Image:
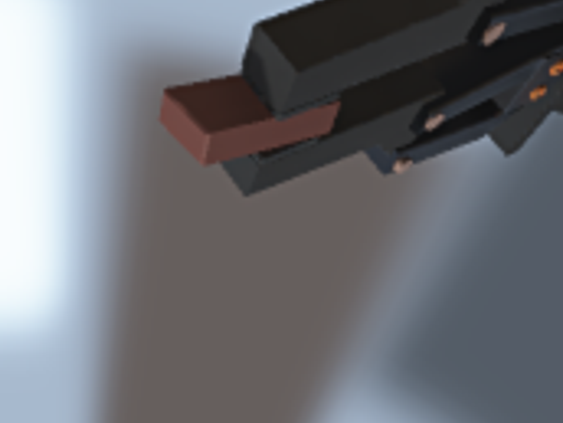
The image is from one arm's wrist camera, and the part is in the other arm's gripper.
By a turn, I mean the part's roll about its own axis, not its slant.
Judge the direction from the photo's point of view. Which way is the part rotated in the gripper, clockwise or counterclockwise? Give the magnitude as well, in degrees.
Counterclockwise, 12°

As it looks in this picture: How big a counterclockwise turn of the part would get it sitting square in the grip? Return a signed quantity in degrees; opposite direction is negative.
-12

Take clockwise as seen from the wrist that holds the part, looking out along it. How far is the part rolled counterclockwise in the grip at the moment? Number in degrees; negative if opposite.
-12

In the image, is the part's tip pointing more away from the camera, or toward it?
Toward

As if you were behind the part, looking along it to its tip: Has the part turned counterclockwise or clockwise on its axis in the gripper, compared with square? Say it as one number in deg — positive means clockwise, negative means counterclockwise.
12
